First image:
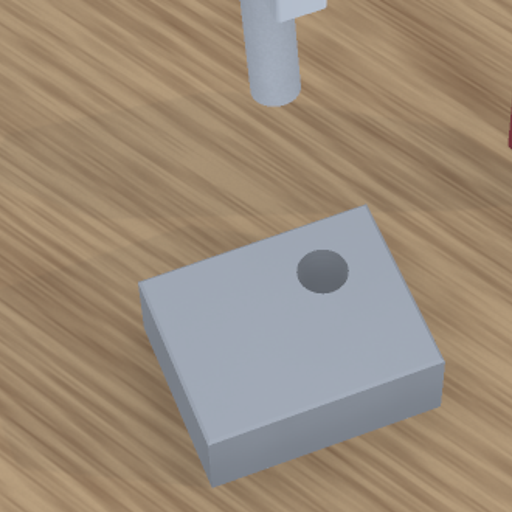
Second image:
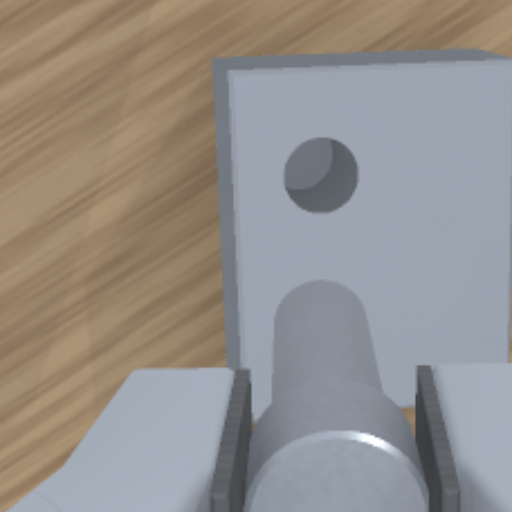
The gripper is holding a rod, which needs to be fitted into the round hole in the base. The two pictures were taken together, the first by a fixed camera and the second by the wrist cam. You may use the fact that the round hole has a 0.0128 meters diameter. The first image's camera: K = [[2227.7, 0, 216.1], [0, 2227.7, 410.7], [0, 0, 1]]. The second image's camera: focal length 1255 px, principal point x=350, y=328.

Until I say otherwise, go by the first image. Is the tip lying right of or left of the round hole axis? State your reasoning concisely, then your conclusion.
Tip at x=276, y=92, round hole at x=322, y=271
Gap along the axis ≈ 60.5 mm
Pushed straight in, it lands at x=280, y=240
Its miss has a component of 42.1 px left
Scale that way ≈ 4.07 px/mm
Offset = 42.1 / 4.07 = 10.3 mm
Final answer: Left
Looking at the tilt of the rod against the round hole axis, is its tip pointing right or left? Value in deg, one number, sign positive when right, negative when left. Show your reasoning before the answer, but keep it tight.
Tip at x=276, y=92
20 mm back along its center line: x=269, y=26
If it were straight, that would be at x=274, y=37
The difference has a component of 5.4 px left
At about 4.63 px/mm, that's 5.4 / 4.63 = 1.2 mm
Its back end leans asin(1.2 / 20) = 3° that way, so its tip points right
Final answer: 3
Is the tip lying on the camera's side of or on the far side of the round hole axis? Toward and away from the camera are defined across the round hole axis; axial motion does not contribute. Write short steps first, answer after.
The first image: tip at x=276, y=92, round hole at x=322, y=271
The second image: tip at x=320, y=322, round hole at x=321, y=175
Let g be the gap along the axis, d the offset away from the first image's camera, and s the offset to the right in the first image
s ≈ -10.3 mm
In the first image it looks 39.8 mm out along the axis: 0.53 g + 0.85 d + 0.02 s = 39.8
In the second image it looks 11.7 mm out along the axis: 0.26 g - 0.89 d - 0.38 s = 11.7
Solving: g = 61.0 mm, d = 9.1 mm
Final answer: Far side
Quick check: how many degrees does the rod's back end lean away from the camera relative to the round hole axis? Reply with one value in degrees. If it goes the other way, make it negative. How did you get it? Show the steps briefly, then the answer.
If it were straight, the rod would be seen about 37° from end-on
It's seen about 46° from end-on
Its back end leans 46 - 37 = 9° away from the camera, so its tip points towards the camera
Final answer: 9
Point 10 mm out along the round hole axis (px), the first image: x=322, y=249
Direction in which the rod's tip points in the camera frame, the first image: [0.10, 0.61, 0.79]
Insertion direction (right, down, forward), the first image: [0.04, 0.48, 0.88]
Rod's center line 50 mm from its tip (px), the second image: x=336, y=498
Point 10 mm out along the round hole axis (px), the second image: x=333, y=187
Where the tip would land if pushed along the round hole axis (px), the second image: x=249, y=217
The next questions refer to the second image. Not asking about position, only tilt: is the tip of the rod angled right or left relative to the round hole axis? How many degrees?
Right, 10 degrees
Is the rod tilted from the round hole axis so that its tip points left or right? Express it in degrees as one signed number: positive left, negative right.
-10
